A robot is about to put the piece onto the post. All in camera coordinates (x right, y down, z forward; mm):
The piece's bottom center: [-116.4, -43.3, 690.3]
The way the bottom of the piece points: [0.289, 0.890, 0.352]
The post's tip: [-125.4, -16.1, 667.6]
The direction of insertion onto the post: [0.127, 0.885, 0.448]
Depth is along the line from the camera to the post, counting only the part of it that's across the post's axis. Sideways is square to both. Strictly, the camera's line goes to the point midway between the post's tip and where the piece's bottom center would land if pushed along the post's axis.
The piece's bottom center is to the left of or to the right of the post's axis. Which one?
right
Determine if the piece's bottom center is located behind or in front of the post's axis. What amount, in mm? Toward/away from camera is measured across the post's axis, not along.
behind, 28.9 mm
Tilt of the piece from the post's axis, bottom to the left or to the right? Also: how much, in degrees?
right, 8.0°
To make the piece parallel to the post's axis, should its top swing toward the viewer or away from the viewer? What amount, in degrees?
toward, 7.3°
